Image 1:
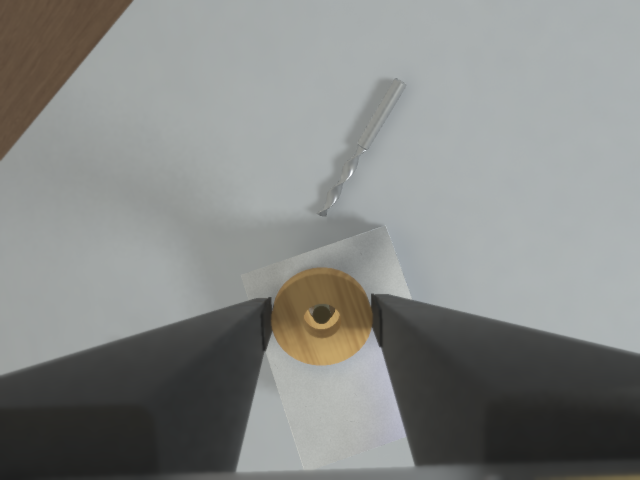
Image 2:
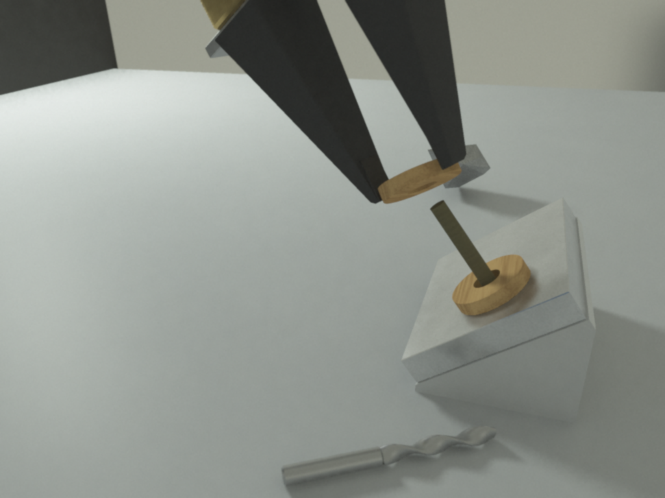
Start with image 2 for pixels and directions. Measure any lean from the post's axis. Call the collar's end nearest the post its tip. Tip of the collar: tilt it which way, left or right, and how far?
12° to the right
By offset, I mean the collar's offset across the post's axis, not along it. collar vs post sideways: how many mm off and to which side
1.0 mm, left
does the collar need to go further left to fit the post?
no
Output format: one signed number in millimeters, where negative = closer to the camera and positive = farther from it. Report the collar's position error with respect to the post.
-1.3
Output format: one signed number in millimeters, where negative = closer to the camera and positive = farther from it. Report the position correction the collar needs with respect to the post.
1.3
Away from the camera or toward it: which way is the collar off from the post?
toward
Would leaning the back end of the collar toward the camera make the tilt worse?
No
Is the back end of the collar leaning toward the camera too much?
No
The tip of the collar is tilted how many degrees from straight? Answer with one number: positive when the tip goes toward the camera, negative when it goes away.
+18°
